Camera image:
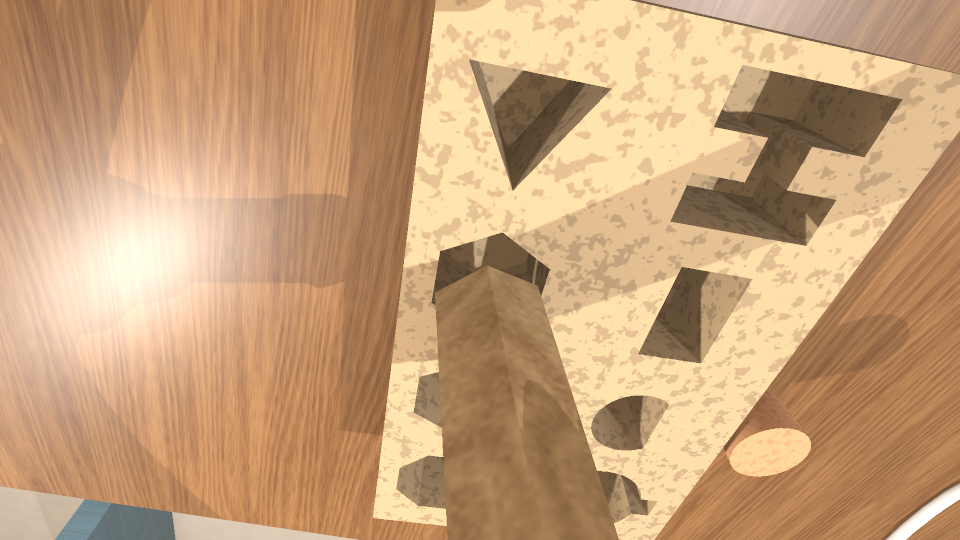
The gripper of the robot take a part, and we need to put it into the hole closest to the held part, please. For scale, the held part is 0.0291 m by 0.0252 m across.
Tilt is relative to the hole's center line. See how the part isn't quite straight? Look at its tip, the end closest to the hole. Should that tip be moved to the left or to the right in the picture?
Right
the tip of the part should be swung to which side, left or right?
right
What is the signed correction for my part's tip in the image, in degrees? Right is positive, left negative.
6°
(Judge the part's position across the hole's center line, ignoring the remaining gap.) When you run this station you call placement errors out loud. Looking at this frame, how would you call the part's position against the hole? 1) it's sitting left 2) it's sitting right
1
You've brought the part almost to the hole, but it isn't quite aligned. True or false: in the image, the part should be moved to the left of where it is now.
False
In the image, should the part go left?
No
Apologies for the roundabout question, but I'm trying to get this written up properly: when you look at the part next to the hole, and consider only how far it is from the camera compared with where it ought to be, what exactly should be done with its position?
Move it closer to the camera
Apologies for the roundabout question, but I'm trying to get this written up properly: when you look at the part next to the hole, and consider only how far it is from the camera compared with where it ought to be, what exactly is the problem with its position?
It's too far from the camera
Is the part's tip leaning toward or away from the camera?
It's leaning toward the camera.
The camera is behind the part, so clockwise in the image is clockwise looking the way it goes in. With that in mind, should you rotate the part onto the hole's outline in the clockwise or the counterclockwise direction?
Rotate it in the clockwise direction.
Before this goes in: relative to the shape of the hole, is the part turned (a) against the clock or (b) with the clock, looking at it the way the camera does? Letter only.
a
